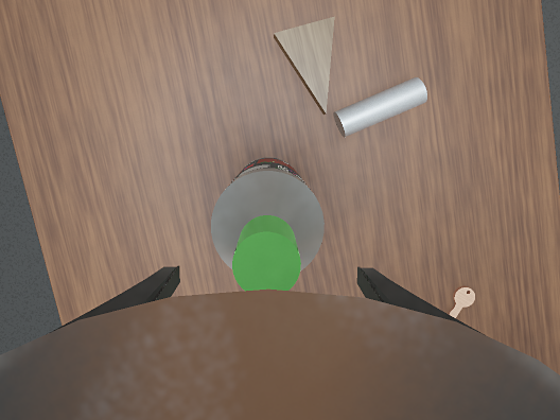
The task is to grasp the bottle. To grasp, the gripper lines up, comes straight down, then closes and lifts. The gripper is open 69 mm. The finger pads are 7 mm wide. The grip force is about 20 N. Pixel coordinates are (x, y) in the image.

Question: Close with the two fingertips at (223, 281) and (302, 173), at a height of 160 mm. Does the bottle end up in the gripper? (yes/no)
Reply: yes
